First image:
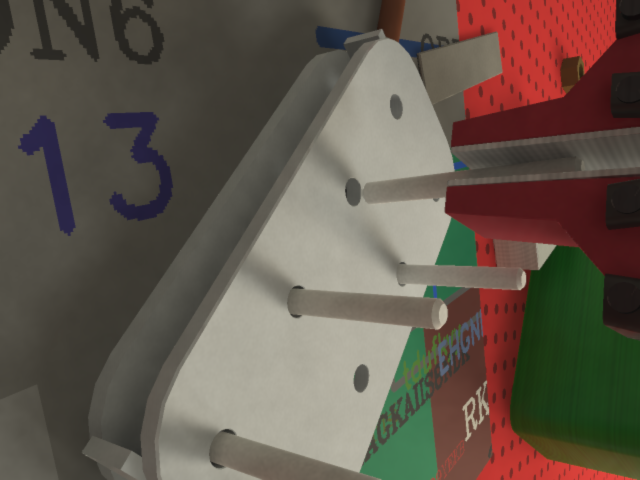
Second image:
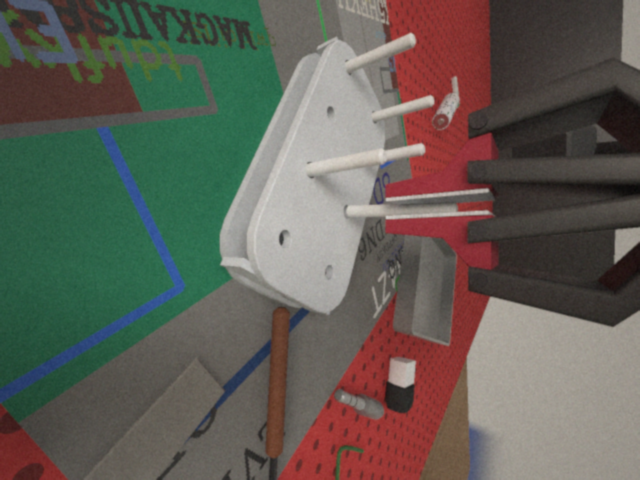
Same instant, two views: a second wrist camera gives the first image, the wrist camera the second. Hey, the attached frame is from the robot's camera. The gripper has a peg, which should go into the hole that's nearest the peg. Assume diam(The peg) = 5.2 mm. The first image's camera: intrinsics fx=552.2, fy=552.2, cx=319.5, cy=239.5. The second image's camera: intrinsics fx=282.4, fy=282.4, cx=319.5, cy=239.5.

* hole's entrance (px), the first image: (353, 191)
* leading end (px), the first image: (366, 193)
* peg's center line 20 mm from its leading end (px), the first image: (447, 184)
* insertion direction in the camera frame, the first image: [-0.80, 0.00, 0.60]
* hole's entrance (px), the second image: (347, 211)
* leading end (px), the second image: (348, 211)
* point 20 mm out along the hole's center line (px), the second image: (386, 209)
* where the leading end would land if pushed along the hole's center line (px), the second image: (344, 211)
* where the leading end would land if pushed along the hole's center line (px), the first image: (359, 194)
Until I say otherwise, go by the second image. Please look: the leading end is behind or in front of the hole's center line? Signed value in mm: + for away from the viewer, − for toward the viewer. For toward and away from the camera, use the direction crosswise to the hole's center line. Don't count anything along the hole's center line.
-2
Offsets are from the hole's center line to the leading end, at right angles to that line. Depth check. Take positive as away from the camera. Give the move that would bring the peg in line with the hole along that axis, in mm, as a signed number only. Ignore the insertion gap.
+2
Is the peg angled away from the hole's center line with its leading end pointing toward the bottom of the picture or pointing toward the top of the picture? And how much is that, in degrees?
2.5° up
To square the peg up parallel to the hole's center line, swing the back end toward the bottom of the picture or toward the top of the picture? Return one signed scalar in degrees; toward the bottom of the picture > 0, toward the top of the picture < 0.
-2.5
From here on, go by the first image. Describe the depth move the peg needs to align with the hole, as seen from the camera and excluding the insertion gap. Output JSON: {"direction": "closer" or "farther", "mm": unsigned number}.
{"direction": "closer", "mm": 2}
